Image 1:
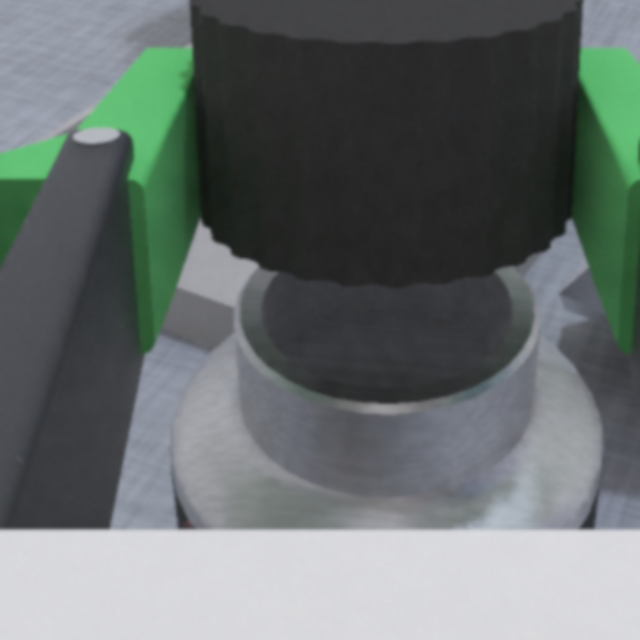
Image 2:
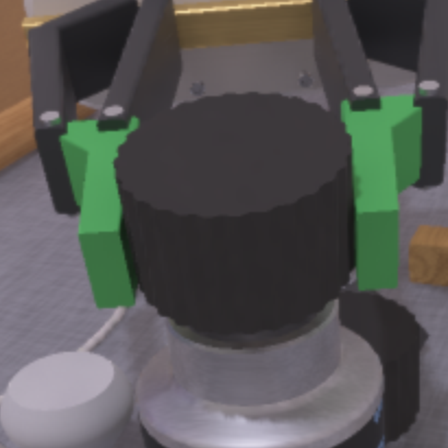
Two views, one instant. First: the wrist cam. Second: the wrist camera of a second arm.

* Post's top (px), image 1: [387, 304]
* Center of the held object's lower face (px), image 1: [386, 204]
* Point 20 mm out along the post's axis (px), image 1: [387, 175]
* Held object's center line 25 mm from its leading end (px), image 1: [386, 18]
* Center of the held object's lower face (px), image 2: [245, 263]
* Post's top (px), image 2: [250, 304]
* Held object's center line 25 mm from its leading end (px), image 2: [234, 164]
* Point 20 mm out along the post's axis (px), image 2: [242, 225]
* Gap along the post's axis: 12.9 mm
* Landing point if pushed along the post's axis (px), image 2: [251, 314]
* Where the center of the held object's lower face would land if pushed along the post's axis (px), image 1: [385, 283]
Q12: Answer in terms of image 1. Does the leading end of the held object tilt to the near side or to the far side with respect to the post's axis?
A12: Near side
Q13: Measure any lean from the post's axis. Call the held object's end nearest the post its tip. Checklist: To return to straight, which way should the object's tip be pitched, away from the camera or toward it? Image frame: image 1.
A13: The tip should be pitched 10° away from the camera.
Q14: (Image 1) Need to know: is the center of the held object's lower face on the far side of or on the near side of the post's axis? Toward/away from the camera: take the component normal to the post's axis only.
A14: Far side
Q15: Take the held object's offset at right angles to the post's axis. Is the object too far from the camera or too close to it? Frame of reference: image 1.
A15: Too far from the camera, by 4.5 mm.
